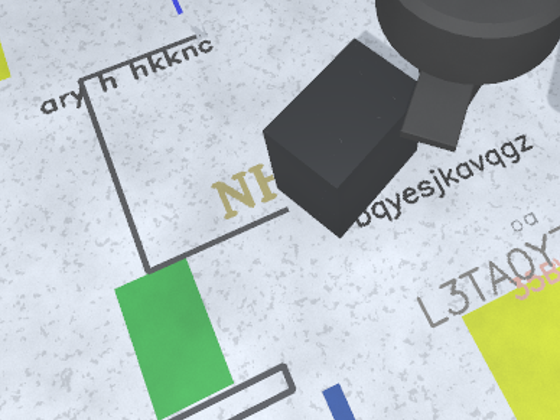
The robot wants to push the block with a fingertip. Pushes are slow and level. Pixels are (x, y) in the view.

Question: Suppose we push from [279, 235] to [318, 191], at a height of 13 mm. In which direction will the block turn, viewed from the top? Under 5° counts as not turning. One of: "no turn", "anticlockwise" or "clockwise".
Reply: no turn
